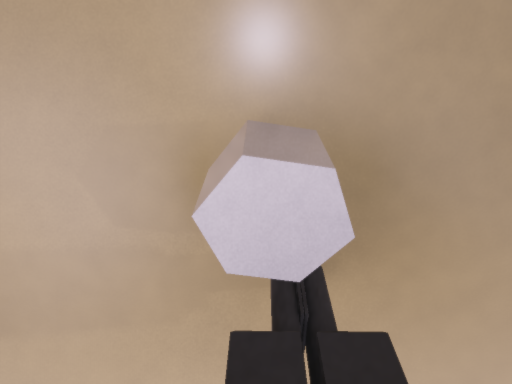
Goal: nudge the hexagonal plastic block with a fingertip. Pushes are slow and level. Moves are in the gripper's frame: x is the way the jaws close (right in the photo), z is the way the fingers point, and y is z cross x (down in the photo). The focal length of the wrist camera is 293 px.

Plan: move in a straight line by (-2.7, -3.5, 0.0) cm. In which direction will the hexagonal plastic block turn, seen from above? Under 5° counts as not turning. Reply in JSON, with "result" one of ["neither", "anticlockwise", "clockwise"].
{"result": "clockwise"}
